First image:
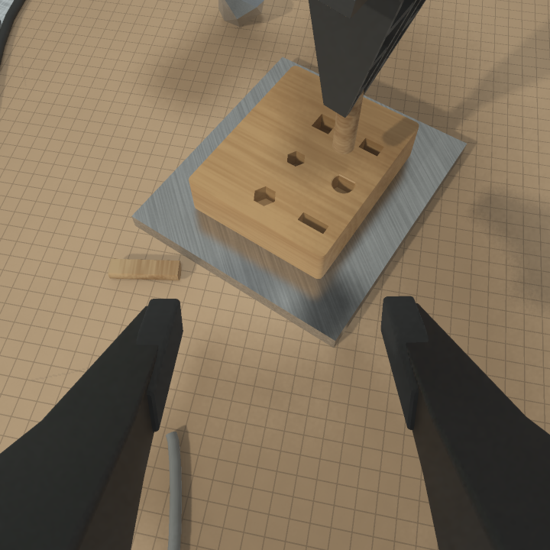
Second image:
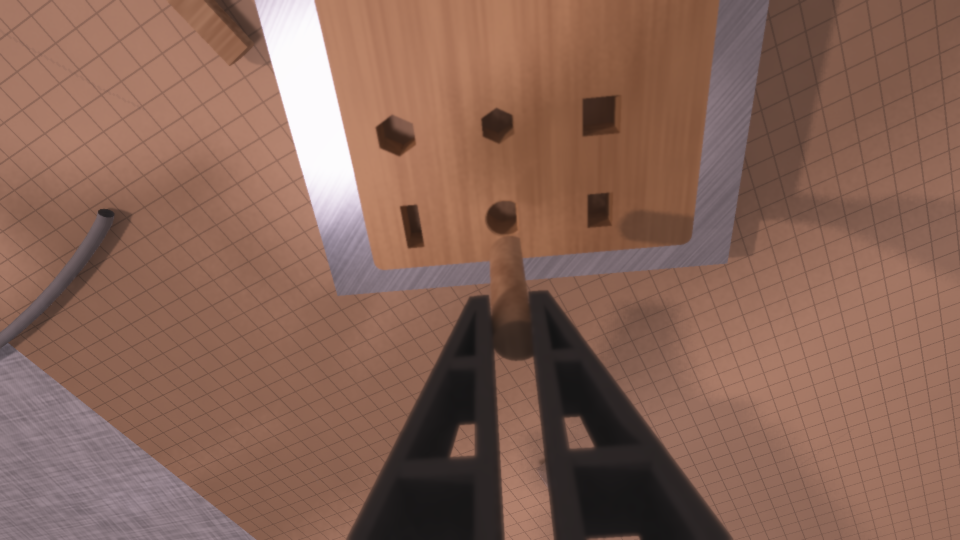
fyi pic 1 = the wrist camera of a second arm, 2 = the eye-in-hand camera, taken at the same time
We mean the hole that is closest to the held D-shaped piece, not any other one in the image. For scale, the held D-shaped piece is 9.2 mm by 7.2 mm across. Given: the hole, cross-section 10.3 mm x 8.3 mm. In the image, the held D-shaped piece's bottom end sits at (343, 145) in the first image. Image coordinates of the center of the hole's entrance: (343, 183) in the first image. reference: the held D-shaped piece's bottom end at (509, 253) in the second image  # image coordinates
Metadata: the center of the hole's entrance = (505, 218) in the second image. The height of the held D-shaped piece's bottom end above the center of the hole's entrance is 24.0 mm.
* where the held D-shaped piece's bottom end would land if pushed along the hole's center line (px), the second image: (505, 209)
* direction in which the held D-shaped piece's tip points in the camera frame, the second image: [0.00, -0.51, 0.86]
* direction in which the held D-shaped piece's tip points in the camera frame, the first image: [0.01, 0.48, 0.88]
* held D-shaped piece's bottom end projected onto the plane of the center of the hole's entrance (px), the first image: (338, 180)

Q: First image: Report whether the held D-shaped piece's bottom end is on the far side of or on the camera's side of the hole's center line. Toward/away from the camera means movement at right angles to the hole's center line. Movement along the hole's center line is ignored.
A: far side

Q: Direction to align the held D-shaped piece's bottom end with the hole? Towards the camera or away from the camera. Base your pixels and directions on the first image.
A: towards
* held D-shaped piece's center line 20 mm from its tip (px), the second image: (514, 303)

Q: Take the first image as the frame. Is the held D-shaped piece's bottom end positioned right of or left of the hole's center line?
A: left

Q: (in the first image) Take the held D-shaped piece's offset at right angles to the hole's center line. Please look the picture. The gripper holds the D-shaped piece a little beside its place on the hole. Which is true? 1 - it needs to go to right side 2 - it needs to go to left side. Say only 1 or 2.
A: 1
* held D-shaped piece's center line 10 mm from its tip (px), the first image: (345, 129)

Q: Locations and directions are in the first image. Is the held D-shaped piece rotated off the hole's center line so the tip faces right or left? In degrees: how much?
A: 0.0°
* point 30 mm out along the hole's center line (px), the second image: (511, 277)
